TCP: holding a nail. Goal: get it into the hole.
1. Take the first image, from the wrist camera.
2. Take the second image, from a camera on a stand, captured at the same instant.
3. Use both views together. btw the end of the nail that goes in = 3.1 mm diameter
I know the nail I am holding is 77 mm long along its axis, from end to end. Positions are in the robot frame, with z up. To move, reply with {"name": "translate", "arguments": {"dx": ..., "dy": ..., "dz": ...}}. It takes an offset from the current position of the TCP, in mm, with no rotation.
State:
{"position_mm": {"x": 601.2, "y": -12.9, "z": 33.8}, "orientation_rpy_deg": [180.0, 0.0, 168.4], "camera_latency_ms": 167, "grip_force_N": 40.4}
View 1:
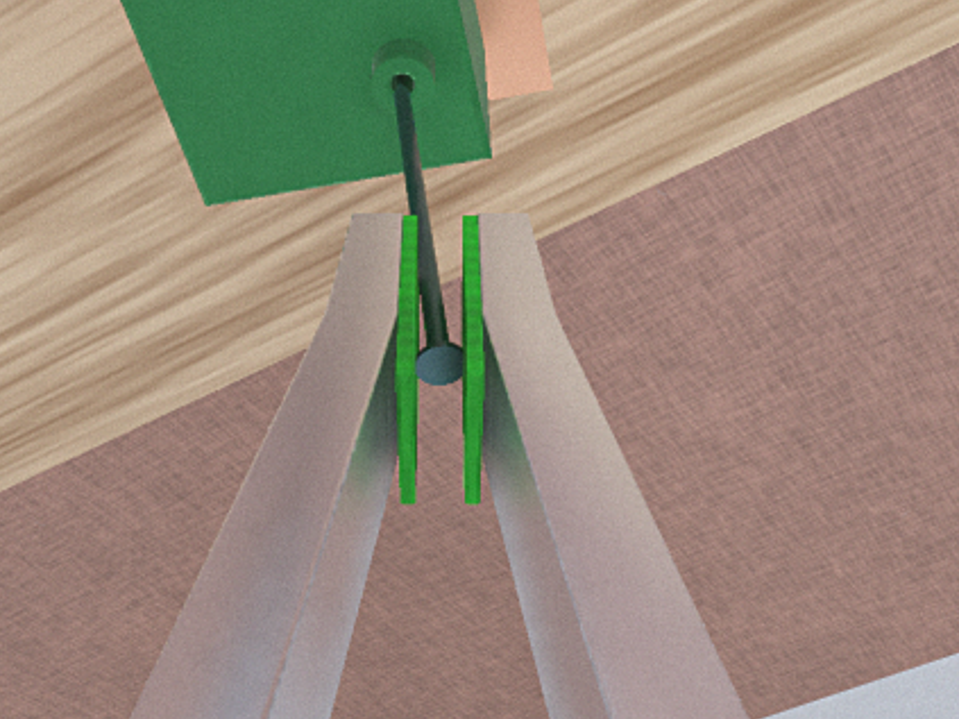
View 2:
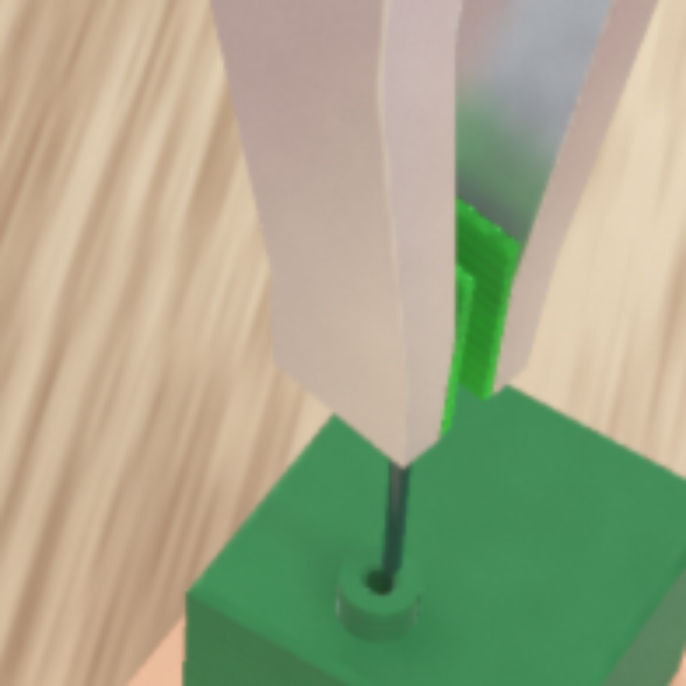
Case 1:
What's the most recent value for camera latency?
167 ms

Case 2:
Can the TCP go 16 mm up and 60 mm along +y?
{"name": "translate", "arguments": {"dx": 0.0, "dy": 60.0, "dz": 16.0}}

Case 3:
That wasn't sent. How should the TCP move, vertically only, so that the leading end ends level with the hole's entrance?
{"name": "translate", "arguments": {"dx": 0.0, "dy": 0.0, "dz": -1.3}}
